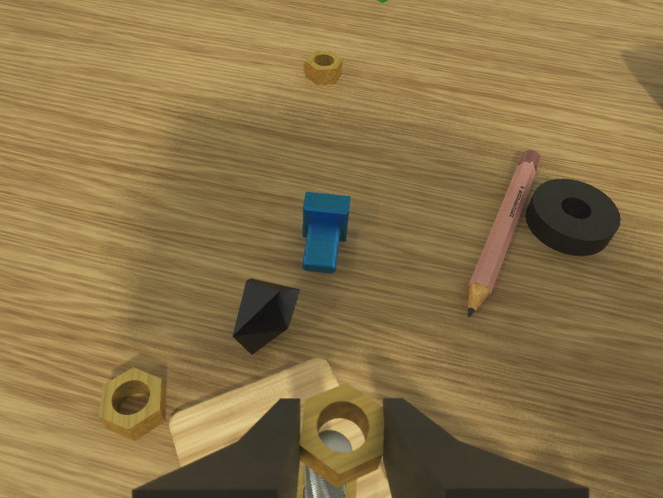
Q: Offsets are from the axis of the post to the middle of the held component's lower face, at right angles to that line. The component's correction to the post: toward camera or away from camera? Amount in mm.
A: Toward camera, 2.3 mm.
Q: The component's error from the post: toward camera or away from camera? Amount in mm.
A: Away from camera, 2.3 mm.
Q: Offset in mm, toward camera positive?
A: -2.3 mm
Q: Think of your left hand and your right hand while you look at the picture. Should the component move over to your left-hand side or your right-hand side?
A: It should move over to the left-hand side.
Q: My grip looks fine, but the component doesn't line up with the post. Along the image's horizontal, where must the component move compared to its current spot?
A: To the left of it.
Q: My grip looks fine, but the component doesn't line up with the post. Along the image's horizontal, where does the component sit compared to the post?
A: To the right of it.
